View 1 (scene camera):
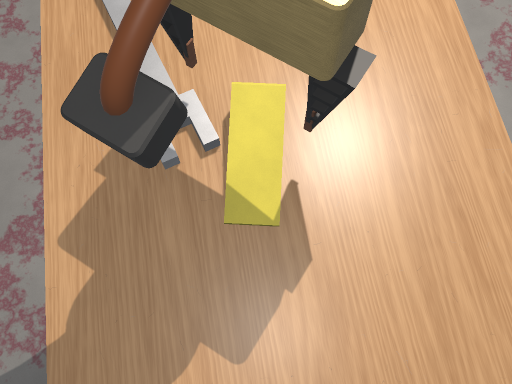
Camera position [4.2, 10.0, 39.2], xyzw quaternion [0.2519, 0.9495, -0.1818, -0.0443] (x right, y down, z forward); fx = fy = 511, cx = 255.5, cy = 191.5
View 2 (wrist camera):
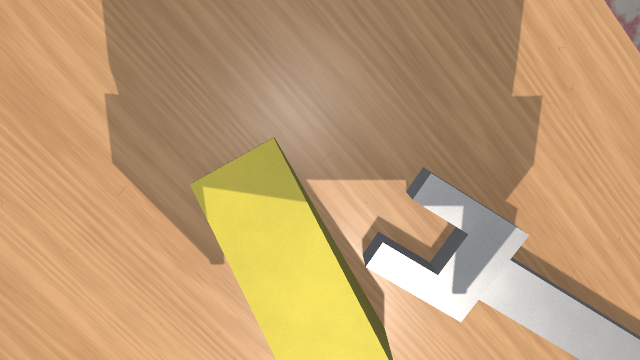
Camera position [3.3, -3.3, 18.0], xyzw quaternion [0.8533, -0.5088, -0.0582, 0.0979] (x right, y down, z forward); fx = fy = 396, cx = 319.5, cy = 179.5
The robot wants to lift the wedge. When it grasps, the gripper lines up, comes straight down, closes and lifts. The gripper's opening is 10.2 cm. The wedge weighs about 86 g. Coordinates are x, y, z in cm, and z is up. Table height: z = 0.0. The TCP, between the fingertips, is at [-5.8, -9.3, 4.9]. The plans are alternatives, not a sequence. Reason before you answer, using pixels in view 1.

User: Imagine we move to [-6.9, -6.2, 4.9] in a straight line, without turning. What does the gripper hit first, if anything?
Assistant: Path of the gripper's tip: [248, 94] to [280, 118]
Height above the table: 4.9 cm to 4.9 cm
Nothing is in the way.
Answer: Nothing

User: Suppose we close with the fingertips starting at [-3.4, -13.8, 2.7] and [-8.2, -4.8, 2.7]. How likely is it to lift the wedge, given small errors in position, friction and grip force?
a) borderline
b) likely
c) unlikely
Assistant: Open fingertips: [198, 81] and [303, 138]
Their height above the table: 2.7 cm
Way in: clear.
The fingers overlap it by 0.6 cm from their tips.
They meet a corner or a slope.
That's too steep for friction to hold.
Answer: c

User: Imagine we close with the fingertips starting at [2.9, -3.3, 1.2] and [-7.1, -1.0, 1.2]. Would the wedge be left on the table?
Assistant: Open fingertips: [190, 225] and [314, 191]
Their height above the table: 1.2 cm
Way in: clear.
Between the pads: nothing. They close 0.3 cm short of it.
Answer: Yes

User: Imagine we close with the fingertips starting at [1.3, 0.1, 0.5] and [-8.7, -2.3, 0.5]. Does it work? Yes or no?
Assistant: Open fingertips: [230, 255] and [321, 172]
Their height above the table: 0.5 cm
Way in: clear.
The fingers overlap it by 0.2 cm from their tips.
They meet a corner or a slope.
That's too steep for friction to hold.
Answer: No
